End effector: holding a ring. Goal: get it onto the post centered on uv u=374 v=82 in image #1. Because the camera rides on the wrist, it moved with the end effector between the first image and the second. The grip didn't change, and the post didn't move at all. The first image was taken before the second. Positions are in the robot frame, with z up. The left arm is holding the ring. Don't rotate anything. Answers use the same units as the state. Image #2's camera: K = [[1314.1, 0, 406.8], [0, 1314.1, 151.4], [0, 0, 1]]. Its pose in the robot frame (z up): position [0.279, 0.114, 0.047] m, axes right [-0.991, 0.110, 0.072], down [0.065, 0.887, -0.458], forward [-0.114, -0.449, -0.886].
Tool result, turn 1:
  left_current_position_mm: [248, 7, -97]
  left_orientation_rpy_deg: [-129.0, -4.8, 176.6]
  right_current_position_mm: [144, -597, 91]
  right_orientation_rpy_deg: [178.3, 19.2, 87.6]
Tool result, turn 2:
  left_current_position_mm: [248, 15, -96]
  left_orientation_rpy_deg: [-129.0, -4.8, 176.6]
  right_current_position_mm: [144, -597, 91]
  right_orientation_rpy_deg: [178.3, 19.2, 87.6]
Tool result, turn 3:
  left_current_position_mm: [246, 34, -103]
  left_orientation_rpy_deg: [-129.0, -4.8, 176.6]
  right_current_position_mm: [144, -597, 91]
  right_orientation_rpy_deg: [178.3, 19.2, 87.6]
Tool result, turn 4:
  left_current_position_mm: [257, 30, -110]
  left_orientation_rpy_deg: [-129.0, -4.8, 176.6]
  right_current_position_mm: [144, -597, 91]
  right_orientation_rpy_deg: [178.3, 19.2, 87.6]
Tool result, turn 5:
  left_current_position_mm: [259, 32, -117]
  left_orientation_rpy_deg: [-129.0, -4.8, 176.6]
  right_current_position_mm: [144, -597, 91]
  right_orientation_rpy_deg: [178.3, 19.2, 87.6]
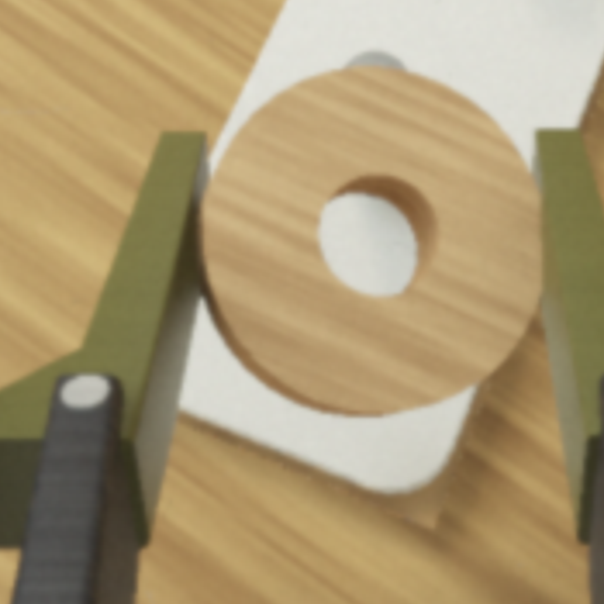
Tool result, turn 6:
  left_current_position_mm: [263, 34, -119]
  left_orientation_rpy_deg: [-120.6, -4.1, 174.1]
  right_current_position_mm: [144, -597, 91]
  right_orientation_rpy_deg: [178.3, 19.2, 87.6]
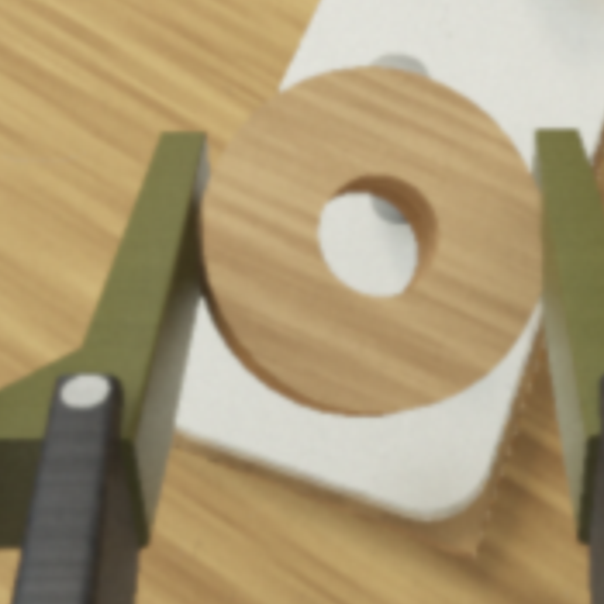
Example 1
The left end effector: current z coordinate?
-119 mm
